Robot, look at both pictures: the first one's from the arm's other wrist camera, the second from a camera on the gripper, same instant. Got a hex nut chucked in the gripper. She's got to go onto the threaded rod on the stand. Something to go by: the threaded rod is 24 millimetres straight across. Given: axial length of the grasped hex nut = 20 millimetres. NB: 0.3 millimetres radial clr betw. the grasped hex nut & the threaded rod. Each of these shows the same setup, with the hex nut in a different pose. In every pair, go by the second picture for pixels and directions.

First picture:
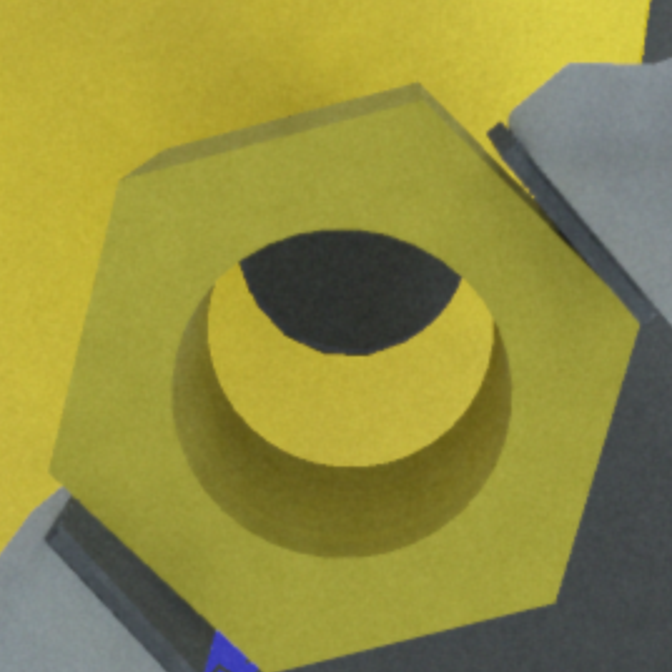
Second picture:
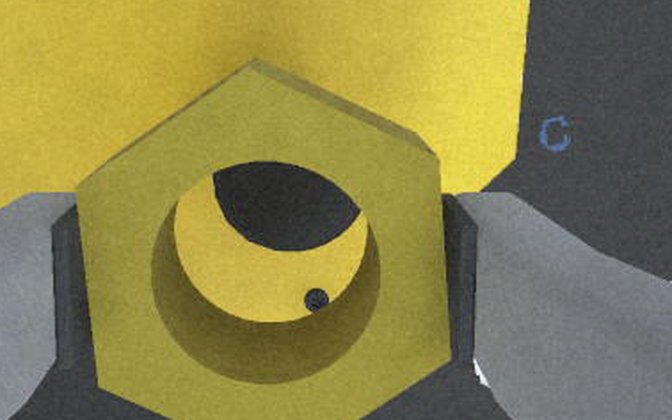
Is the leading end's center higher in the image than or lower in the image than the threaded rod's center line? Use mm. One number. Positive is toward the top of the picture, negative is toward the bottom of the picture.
-3
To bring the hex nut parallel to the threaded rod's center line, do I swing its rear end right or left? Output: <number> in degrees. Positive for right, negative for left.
+7
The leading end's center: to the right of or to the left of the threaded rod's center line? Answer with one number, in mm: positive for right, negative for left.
-5
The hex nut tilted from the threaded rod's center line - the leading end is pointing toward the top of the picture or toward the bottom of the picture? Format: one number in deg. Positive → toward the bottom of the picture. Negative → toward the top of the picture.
+1

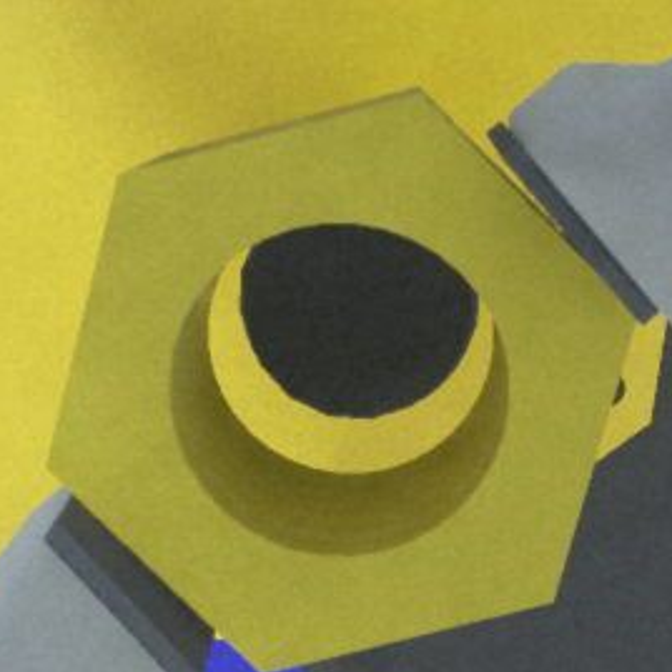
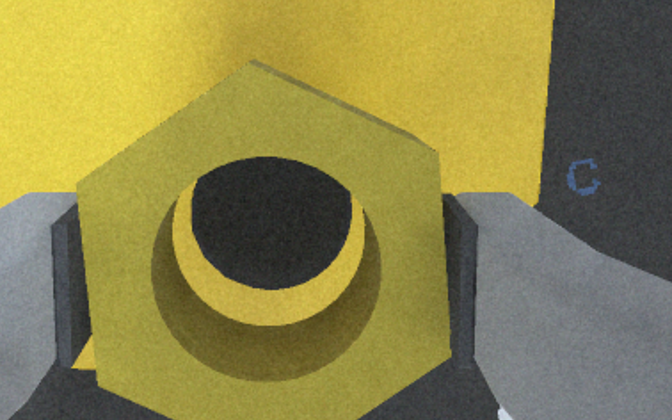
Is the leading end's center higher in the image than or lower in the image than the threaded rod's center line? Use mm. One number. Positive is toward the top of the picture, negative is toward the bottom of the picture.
0
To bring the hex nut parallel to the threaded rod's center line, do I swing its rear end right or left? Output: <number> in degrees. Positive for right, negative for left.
0
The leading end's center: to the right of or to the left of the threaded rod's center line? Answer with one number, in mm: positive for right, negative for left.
0
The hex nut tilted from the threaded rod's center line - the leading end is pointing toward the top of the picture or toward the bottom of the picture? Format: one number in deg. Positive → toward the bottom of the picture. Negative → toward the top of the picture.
0

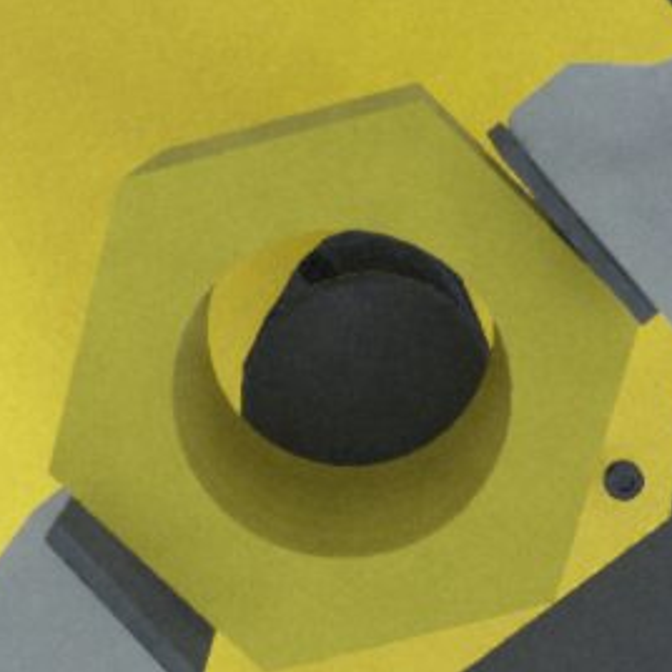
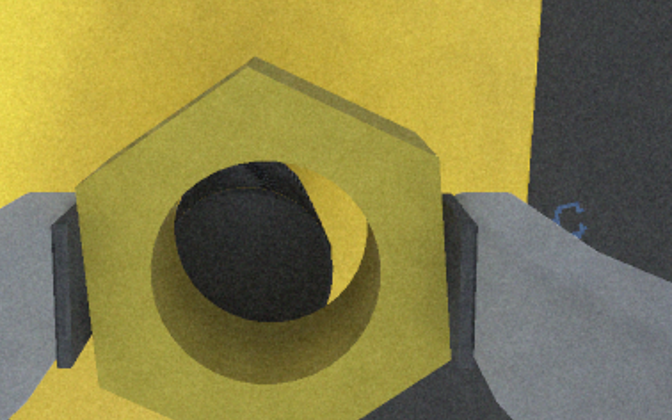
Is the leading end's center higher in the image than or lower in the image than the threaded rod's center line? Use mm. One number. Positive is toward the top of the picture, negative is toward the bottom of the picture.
+6
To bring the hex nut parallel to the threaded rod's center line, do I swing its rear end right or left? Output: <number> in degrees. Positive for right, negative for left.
+3
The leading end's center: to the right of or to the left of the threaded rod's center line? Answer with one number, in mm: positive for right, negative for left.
+3
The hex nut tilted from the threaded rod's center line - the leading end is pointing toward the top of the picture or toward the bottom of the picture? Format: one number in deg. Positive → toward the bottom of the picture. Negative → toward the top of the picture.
-3

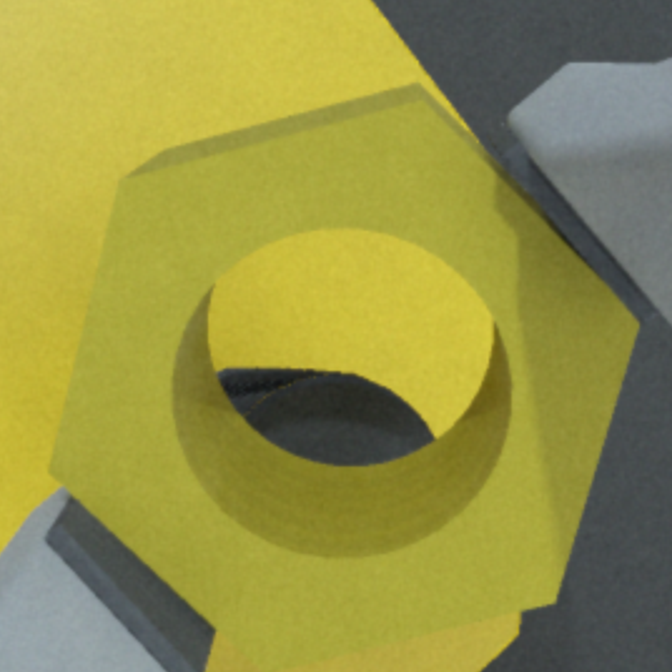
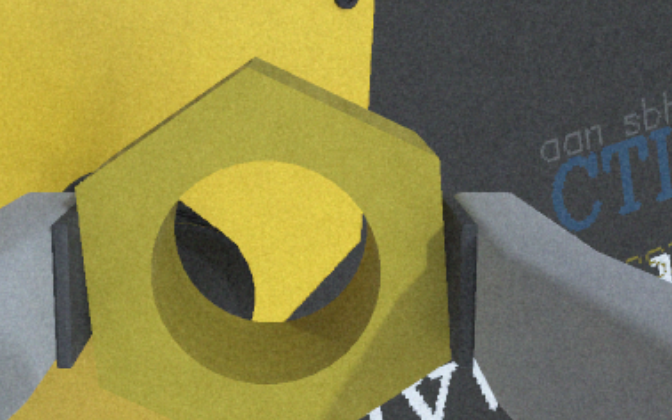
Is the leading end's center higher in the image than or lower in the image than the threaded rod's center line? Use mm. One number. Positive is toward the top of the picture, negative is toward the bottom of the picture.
+13
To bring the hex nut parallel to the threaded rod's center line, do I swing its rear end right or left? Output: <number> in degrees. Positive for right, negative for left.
+22
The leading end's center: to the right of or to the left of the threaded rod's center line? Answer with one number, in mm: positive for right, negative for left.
+9
